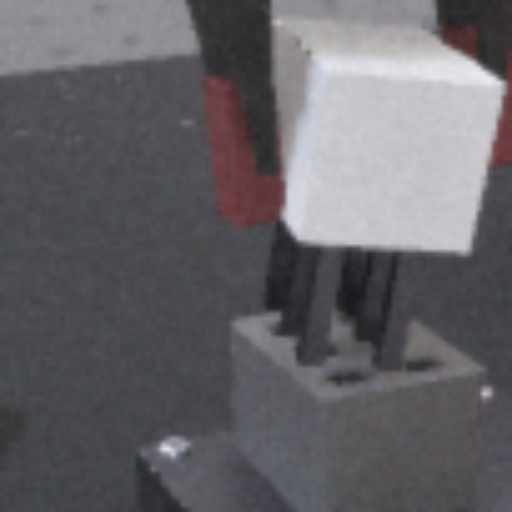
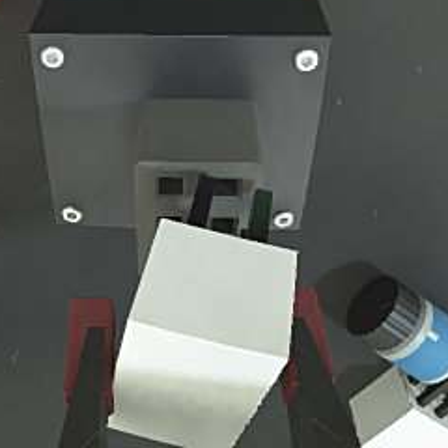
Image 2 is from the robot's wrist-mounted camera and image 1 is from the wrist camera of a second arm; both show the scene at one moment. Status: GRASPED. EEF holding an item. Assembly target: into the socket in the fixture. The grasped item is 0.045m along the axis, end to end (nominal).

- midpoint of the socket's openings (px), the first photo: [351, 344]
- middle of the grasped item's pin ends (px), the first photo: [328, 335]
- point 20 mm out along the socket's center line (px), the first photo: [352, 222]
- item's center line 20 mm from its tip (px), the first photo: [351, 212]
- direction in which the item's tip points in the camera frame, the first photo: [-0.10, 0.88, 0.47]
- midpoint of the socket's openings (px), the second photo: [196, 227]
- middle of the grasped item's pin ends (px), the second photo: [221, 228]
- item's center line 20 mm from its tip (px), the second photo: [207, 296]
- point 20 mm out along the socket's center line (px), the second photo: [195, 297]
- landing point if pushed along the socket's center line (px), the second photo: [221, 218]
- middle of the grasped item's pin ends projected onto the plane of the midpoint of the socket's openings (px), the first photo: [328, 356]
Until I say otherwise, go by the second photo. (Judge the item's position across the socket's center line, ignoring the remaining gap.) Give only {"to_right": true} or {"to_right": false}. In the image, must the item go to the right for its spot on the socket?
{"to_right": false}
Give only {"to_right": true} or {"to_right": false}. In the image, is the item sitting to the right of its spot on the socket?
{"to_right": true}
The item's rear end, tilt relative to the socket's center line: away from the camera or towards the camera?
towards
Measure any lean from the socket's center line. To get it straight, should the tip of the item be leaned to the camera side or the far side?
Lean it 4° to the camera side.
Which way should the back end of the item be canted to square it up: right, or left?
It should be canted right.
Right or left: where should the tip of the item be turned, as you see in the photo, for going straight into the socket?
left
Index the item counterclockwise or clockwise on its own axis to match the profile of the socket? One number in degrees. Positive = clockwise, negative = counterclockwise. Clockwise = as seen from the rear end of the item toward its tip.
-10
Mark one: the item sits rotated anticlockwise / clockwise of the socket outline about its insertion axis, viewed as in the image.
clockwise
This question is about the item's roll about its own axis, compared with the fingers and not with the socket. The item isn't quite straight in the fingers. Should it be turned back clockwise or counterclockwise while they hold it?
It should be turned back counterclockwise, 11 degrees.
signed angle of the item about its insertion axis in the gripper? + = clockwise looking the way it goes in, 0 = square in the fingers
+11°
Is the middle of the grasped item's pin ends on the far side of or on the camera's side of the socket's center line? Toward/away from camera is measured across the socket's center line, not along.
camera's side
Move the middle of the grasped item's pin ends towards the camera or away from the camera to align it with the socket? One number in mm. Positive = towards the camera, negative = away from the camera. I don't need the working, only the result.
-3
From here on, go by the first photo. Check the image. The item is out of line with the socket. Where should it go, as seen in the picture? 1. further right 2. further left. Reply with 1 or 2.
1
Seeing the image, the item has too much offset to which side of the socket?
The left
